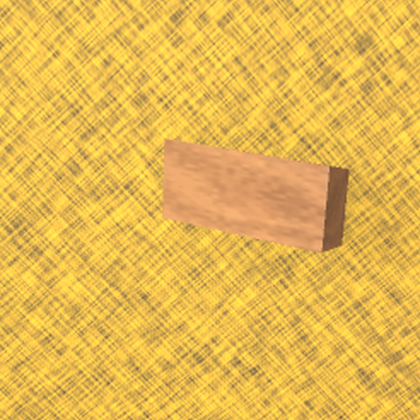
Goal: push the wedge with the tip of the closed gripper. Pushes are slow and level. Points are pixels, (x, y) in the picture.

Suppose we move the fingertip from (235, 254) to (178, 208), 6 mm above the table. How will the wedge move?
It slides, and turns clockwise by about 15° (seen from above).
